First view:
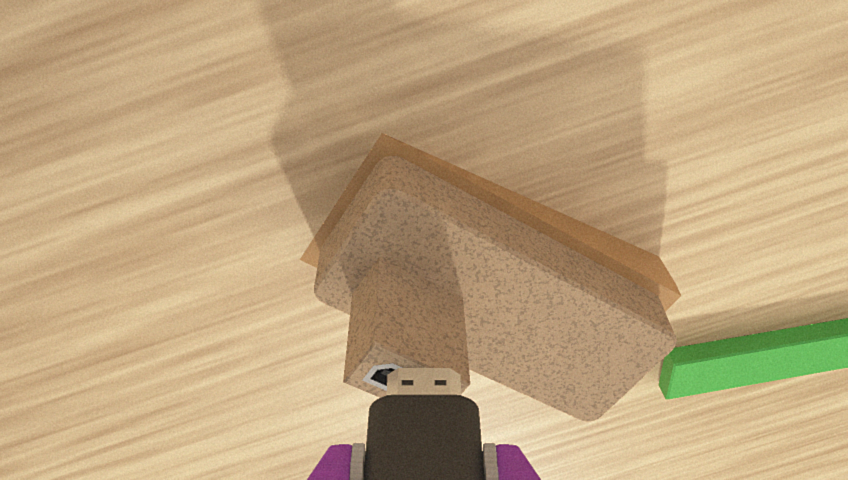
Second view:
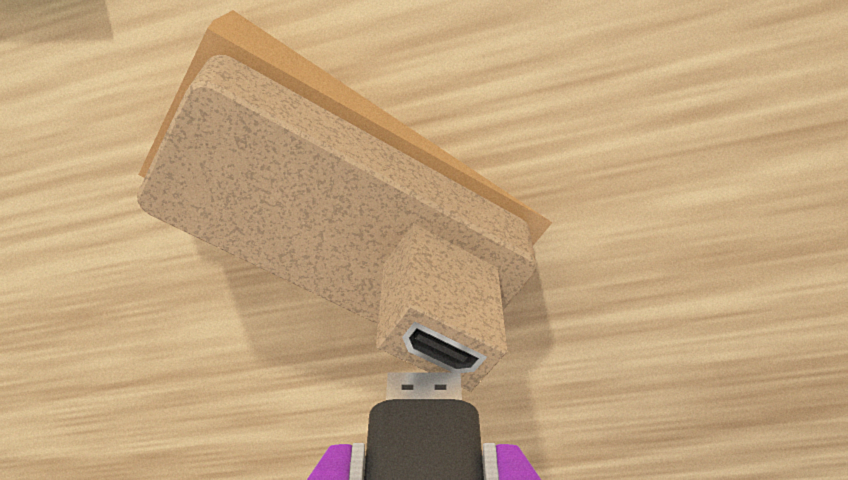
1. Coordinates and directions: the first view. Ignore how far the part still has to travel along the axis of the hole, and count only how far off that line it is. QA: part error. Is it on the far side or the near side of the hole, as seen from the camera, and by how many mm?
Near side, 5.1 mm

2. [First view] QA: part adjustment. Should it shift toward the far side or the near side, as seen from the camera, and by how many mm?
Far side, 5.1 mm

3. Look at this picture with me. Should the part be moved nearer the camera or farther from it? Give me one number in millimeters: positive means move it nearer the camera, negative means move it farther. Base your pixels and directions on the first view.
-5.1 mm

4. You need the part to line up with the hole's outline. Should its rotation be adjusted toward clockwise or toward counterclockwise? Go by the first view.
It should be adjusted toward clockwise.

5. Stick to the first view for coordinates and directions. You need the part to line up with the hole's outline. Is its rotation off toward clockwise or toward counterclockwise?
It's off toward counterclockwise.

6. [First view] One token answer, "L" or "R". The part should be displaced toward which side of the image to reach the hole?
L

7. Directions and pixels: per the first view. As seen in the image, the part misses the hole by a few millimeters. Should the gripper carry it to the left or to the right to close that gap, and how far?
To the left, 3.4 mm
